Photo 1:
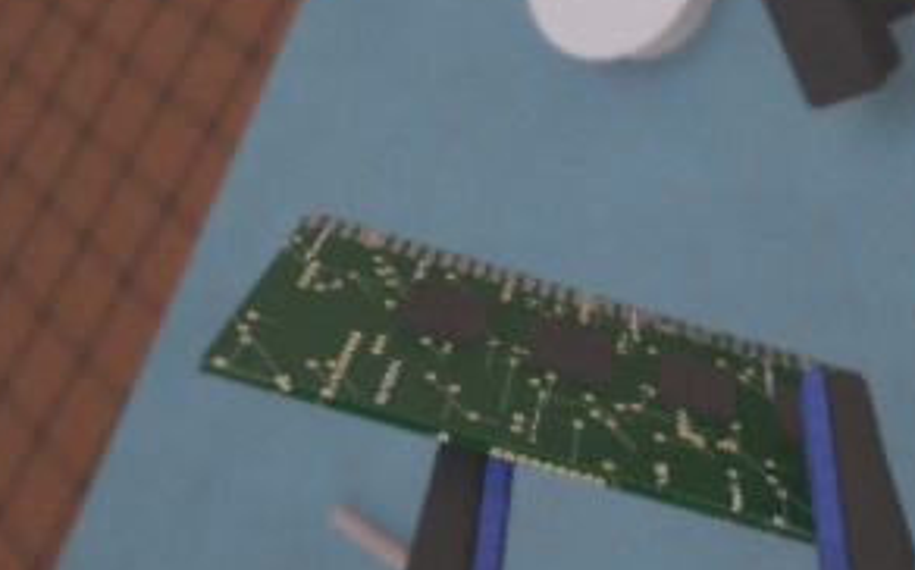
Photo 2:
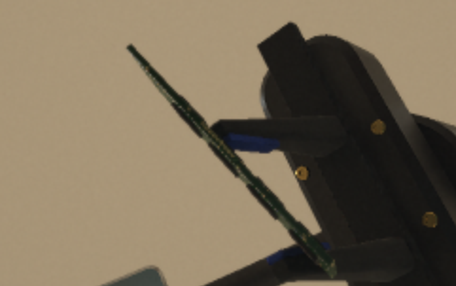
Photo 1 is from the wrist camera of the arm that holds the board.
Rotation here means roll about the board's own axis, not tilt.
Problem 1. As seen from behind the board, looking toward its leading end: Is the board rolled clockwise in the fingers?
yes
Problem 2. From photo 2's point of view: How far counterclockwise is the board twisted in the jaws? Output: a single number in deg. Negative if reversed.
18
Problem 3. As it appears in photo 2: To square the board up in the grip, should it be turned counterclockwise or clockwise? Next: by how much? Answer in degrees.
18° clockwise
